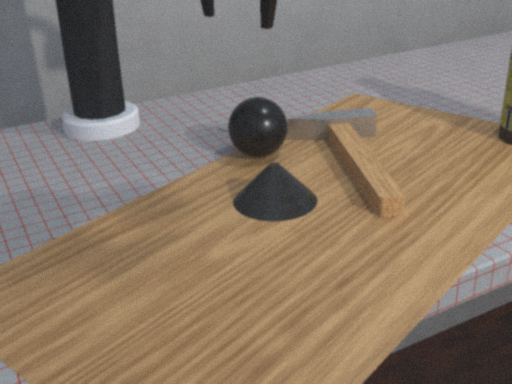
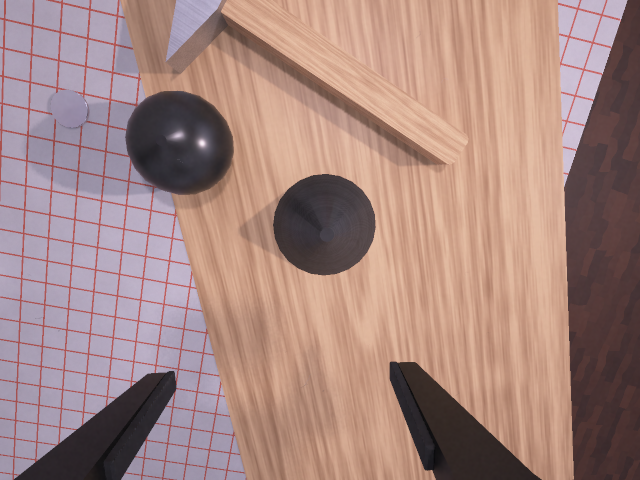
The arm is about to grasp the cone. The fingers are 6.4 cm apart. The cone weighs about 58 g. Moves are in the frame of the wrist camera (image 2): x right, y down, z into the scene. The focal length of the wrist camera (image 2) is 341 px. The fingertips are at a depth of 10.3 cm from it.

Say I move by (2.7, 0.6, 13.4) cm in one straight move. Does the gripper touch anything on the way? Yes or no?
No

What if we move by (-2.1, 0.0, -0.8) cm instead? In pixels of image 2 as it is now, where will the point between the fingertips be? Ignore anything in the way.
(202, 386)

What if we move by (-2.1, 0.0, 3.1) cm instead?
(238, 343)

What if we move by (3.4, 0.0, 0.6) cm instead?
(390, 366)
